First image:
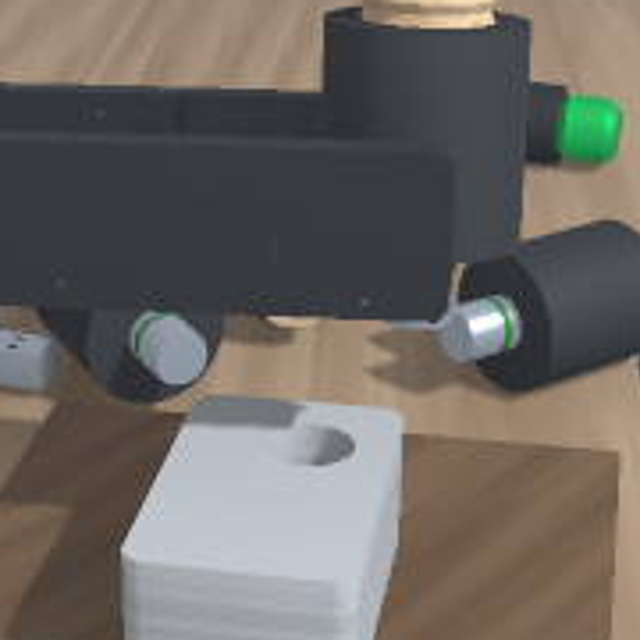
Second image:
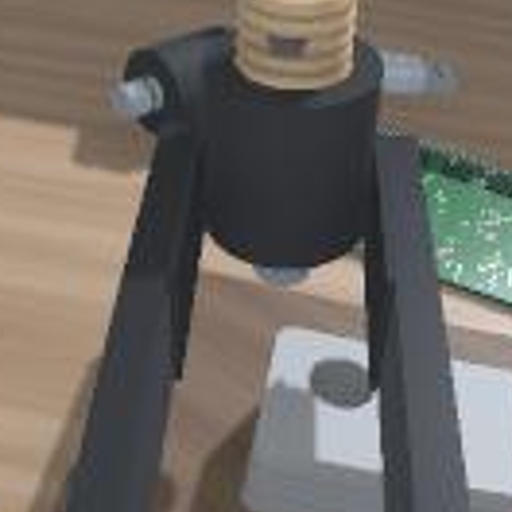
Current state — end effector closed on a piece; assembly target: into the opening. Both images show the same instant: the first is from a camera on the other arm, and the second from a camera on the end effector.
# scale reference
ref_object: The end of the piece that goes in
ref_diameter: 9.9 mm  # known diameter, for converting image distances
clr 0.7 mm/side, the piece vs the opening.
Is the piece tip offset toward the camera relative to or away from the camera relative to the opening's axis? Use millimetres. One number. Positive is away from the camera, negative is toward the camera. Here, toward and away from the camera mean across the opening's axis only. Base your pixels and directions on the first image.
12.5
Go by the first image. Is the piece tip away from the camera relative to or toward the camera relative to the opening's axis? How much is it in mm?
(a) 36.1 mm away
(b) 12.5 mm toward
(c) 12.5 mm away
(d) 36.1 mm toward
c
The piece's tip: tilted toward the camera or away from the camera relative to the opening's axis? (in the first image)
Toward
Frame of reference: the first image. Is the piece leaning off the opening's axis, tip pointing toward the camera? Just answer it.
Yes
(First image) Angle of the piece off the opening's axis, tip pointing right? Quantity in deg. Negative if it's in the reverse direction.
0
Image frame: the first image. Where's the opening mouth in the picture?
[310, 445]
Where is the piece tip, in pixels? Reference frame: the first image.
[415, 319]
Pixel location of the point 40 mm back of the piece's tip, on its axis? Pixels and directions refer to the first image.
[427, 12]
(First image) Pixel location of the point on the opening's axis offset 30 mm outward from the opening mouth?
[314, 223]
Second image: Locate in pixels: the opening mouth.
[342, 382]
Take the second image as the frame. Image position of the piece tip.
[281, 267]
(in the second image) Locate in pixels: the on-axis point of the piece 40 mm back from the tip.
[293, 56]
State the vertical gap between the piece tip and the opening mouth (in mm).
12.4 mm
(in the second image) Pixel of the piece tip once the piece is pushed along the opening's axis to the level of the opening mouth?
[270, 318]
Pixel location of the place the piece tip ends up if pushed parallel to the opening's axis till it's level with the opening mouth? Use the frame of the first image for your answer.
[412, 404]
